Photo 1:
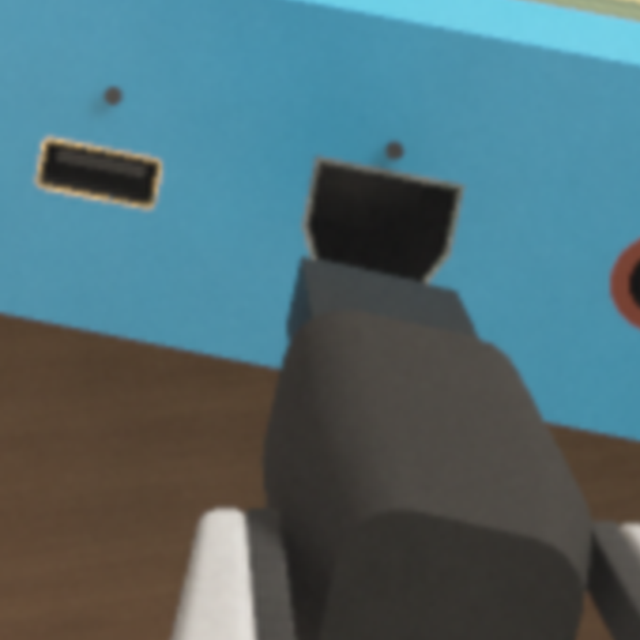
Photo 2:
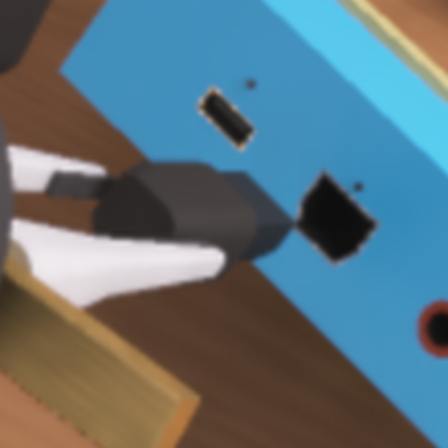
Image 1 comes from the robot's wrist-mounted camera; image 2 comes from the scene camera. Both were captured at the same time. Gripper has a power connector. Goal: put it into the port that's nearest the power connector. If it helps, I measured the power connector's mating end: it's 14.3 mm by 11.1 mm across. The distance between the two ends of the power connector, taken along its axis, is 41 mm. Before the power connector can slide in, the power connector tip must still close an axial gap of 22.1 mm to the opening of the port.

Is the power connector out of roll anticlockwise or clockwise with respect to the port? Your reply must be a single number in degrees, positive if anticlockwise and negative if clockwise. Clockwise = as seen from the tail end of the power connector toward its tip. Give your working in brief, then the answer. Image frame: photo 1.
Across its tip, its midline runs from (287, 312) to (442, 347)
Matched to the port, that would run from (287, 314) to (443, 345)
So it's rolled about 1° clockwise
Answer: -1
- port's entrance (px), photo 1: (378, 228)
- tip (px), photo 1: (365, 330)
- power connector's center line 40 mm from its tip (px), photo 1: (445, 614)
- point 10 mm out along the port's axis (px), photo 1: (391, 263)
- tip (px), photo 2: (254, 220)
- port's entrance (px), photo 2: (332, 221)
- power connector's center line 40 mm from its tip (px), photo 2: (136, 223)
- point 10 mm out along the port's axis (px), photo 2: (307, 222)
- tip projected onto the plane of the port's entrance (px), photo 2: (312, 218)
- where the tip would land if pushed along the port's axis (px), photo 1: (340, 241)
